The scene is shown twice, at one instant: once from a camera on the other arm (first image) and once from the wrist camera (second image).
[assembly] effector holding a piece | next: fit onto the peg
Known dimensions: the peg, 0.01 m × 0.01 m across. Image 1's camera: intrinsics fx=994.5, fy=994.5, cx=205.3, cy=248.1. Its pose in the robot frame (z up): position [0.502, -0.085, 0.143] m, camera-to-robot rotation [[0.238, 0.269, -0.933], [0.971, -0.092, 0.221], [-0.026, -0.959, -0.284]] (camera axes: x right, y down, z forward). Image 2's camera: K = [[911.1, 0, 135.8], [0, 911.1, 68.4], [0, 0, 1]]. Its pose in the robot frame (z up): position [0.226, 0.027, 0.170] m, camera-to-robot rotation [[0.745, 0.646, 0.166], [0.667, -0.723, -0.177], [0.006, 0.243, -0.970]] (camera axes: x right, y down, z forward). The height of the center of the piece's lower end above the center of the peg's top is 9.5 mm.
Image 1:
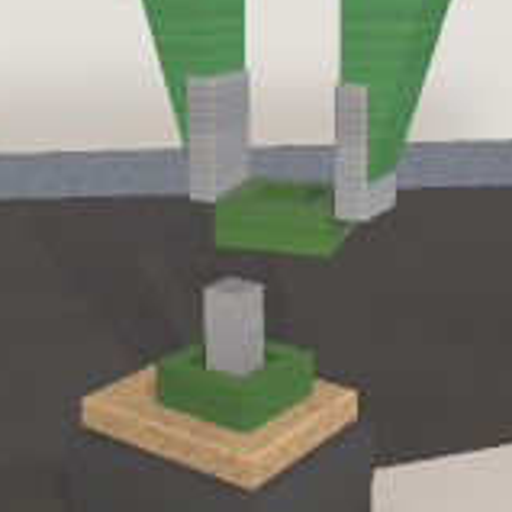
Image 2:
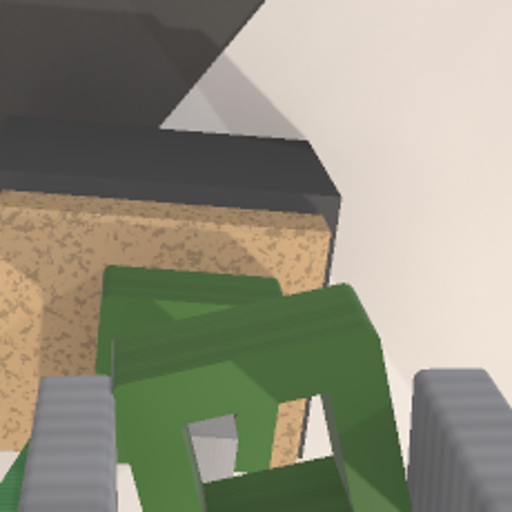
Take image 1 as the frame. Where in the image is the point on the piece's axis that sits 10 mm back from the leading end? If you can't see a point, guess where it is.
(287, 195)
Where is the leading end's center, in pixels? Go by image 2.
(254, 412)
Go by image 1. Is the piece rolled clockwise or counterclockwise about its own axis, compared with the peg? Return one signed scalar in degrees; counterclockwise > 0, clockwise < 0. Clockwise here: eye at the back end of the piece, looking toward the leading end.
+18.2
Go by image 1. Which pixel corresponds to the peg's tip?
(233, 286)
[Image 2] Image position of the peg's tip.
(196, 469)
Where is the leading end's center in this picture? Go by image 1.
(287, 235)
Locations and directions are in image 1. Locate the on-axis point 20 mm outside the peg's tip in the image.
(231, 204)
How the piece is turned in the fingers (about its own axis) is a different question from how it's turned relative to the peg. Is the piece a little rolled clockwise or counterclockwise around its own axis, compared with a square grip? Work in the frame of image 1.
counterclockwise
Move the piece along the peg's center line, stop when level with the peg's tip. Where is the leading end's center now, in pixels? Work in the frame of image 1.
(287, 272)
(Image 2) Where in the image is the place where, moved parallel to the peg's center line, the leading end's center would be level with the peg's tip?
(244, 367)
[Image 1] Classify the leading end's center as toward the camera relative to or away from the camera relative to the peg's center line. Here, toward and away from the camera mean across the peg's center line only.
away
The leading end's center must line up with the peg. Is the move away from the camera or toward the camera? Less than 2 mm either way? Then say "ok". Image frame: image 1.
toward
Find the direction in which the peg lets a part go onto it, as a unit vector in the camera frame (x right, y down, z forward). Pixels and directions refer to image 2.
[-0.01, -0.24, 0.97]
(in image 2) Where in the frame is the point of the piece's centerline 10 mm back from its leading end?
(268, 469)
